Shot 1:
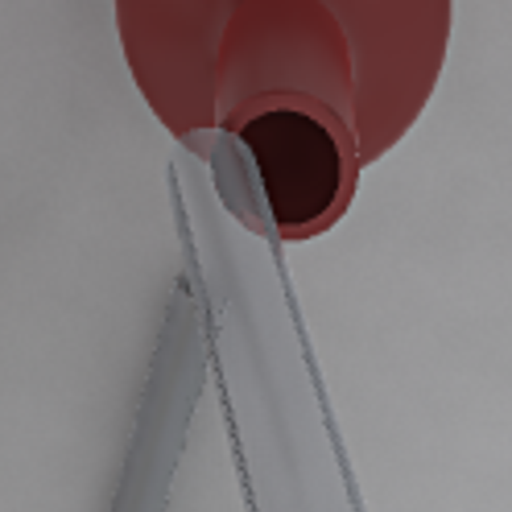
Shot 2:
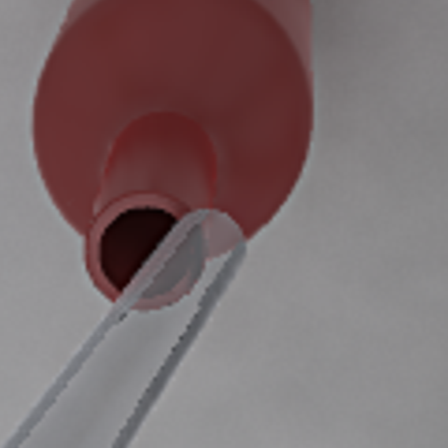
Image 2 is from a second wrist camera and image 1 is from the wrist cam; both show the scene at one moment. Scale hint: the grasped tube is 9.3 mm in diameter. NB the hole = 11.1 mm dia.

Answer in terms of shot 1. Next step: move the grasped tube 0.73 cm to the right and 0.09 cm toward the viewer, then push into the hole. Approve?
No. Tilt the grasped tube's tail end 9° to the left and 4° toward the viewer, pivoting on its tip. Then make that move, and push it straight in.
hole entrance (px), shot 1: (285, 169)
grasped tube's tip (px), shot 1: (210, 175)
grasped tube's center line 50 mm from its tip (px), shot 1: (293, 467)
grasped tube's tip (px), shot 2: (206, 249)
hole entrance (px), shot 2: (144, 253)
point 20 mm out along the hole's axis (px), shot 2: (131, 320)
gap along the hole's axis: 0.10 cm
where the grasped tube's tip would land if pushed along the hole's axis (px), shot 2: (206, 246)
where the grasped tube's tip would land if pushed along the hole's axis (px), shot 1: (211, 171)

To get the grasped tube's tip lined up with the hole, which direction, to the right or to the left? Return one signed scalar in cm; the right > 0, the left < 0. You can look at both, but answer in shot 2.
-0.72

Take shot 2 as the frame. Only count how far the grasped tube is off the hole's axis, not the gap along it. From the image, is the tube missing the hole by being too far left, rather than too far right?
No
